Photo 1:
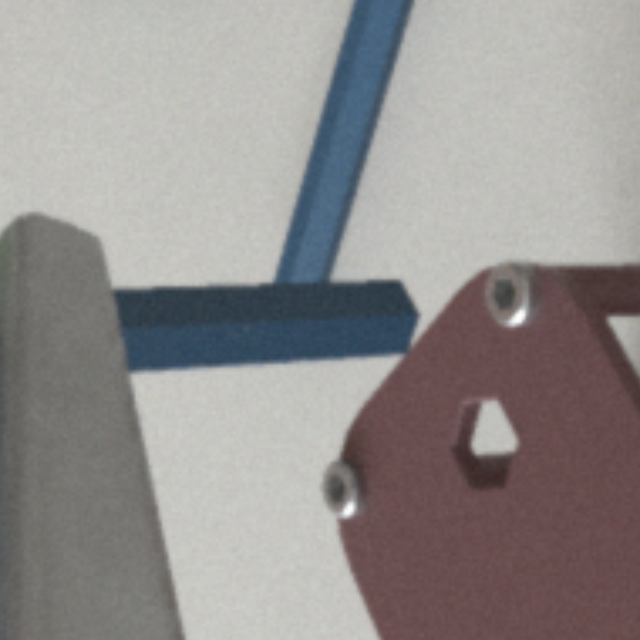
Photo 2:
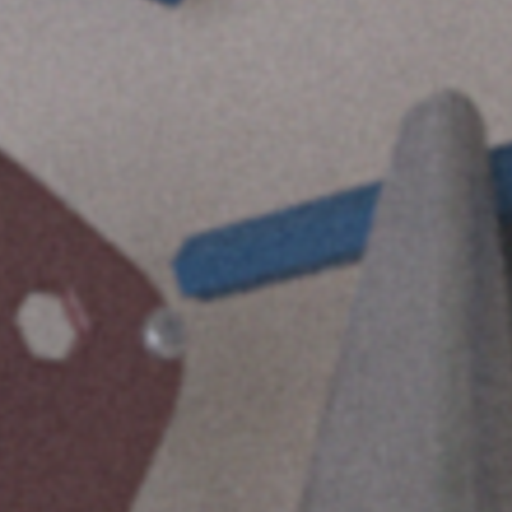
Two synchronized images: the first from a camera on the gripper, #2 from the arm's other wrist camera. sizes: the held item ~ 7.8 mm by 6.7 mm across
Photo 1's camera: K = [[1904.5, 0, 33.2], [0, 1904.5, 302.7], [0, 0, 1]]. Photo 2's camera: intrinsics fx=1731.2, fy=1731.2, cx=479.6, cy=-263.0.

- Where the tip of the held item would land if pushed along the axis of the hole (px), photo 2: (135, 303)
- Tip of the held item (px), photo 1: (390, 318)
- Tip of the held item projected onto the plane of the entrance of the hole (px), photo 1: (487, 315)
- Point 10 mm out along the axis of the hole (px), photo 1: (395, 449)
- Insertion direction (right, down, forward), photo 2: [-0.71, 0.51, 0.49]
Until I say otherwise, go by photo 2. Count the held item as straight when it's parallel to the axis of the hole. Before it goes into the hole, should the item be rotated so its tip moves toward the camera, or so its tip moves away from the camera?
It should be rotated so its tip moves toward the camera.
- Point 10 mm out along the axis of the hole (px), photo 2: (107, 290)
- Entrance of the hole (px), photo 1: (482, 443)
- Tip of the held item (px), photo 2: (194, 269)
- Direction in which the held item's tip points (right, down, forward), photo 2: [-0.77, 0.35, 0.54]
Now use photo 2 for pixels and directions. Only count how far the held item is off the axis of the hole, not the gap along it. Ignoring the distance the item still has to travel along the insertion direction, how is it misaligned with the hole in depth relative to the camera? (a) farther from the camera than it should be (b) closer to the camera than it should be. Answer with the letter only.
a
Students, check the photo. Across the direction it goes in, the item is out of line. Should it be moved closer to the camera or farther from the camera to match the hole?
Closer
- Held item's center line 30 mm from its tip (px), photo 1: (131, 331)
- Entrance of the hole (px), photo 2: (53, 321)
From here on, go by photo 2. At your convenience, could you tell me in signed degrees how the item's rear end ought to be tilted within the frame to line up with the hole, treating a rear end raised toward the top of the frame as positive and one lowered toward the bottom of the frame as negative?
+10°
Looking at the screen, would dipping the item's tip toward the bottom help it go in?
Yes
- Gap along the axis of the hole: 11.0 mm
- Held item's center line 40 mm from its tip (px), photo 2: (461, 196)
